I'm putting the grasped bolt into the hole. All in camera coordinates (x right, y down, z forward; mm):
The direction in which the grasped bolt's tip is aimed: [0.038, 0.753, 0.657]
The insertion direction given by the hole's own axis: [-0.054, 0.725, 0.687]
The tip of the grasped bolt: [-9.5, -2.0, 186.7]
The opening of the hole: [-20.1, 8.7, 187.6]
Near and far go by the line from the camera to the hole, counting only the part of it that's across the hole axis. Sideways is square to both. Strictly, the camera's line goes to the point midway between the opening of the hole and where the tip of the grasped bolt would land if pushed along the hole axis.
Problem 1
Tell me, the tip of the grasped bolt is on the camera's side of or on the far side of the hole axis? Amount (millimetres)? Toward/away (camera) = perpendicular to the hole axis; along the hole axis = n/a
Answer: far side, 6 mm
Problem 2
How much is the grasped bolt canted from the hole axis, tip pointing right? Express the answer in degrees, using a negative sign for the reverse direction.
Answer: 5
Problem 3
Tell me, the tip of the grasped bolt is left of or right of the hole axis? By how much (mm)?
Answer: right, 10 mm
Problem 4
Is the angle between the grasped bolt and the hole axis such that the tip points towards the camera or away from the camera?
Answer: towards
